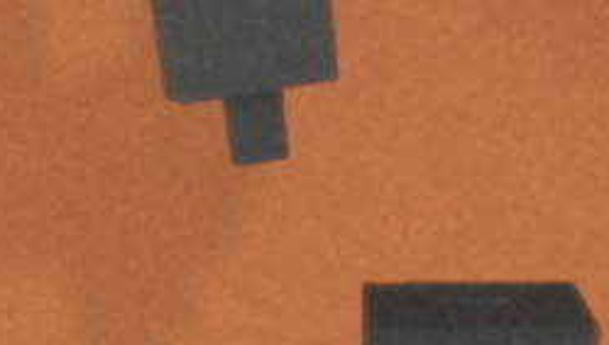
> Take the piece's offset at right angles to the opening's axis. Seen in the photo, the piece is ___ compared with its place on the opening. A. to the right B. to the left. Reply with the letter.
B

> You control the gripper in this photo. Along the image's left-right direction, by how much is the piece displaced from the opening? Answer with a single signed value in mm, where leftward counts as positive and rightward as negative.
+13.9 mm

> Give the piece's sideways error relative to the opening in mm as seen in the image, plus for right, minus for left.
-13.9 mm

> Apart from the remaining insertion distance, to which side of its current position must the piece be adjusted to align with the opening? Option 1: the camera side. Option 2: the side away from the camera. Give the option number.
1

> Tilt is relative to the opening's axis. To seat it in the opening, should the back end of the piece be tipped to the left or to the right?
right

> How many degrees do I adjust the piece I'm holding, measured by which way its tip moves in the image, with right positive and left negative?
-5.1°
